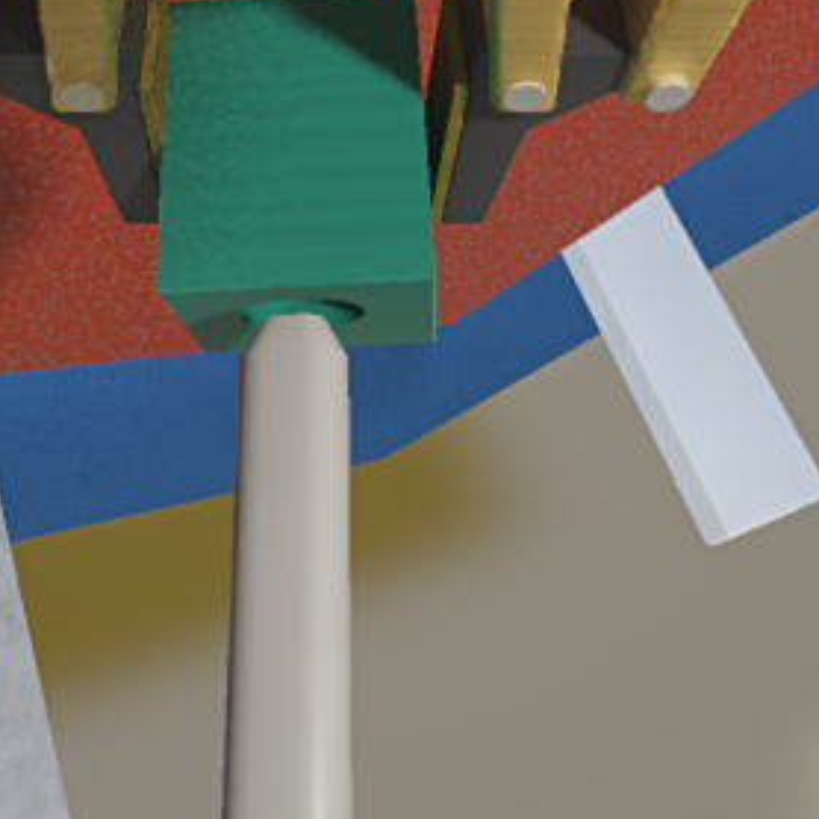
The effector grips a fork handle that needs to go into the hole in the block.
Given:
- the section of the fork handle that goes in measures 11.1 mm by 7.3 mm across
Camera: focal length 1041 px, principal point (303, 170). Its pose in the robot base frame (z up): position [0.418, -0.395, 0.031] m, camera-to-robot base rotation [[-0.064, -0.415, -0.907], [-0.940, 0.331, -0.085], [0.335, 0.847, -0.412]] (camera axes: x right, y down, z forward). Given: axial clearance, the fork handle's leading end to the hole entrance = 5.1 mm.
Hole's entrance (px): (302, 314)
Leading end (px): (294, 321)
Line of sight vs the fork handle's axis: 72 degrees
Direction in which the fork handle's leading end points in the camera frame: [0.01, -0.90, 0.44]
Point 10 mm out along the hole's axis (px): (303, 399)
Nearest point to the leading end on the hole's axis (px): (303, 357)
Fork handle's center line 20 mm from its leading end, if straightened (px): (296, 525)
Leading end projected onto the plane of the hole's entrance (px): (293, 274)

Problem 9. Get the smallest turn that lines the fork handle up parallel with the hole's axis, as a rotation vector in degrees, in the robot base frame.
[1, -2, 1]

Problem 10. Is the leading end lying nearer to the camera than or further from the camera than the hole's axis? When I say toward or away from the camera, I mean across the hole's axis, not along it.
Nearer

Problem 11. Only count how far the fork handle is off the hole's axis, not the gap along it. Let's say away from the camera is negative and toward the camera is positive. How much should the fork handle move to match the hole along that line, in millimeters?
-14 mm

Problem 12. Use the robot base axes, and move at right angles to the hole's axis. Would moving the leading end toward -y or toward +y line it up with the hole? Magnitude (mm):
0 mm

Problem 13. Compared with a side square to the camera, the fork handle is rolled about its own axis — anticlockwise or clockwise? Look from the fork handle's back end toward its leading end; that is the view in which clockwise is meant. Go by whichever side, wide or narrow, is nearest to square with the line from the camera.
Anticlockwise

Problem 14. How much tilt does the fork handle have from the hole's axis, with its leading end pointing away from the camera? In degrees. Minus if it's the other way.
2

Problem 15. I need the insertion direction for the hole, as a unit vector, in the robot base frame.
[0.00, -0.32, -0.95]

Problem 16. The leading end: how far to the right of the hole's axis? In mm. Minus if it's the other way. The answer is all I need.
-1

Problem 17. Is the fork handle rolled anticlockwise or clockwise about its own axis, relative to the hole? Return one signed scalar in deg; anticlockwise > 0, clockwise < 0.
10

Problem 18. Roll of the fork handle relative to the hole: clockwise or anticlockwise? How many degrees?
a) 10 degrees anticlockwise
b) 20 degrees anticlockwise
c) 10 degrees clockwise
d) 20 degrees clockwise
a

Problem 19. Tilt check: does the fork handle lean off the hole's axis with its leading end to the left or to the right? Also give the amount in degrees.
2 degrees right
